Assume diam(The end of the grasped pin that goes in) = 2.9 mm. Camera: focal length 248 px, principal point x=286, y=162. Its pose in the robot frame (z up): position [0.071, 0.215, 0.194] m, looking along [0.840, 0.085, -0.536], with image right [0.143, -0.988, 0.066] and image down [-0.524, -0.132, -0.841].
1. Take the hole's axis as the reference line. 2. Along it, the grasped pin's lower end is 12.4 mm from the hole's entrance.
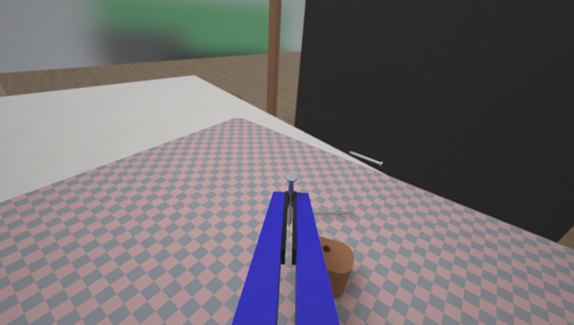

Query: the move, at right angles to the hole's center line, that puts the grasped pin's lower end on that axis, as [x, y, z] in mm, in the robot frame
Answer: [-1.8, -24.8, 0.0]
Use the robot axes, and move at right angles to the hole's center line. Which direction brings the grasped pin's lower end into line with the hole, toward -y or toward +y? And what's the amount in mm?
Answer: 24.8 mm -y
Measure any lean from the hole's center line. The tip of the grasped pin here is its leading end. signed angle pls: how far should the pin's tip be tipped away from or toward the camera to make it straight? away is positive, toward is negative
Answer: -8.2°
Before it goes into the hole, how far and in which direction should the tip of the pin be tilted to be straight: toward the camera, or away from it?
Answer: 8.2° toward the camera
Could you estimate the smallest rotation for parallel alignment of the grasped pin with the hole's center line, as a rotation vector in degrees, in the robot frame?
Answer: [1, 8, 0]
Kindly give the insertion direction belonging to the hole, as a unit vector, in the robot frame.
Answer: [0.00, 0.00, -1.00]
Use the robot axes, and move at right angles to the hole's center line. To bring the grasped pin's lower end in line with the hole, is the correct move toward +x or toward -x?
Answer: -x
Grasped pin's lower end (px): x=289, y=226
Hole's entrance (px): x=326, y=248
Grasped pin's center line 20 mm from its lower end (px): x=290, y=205
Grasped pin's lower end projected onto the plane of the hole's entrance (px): x=287, y=239
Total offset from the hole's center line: 24.9 mm
